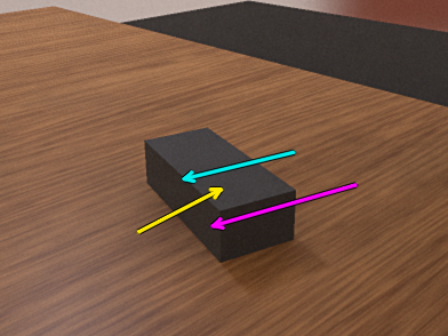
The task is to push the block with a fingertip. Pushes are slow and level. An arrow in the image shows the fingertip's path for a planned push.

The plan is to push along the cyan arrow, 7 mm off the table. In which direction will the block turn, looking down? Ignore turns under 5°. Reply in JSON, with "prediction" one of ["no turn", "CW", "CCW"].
{"prediction": "CCW"}
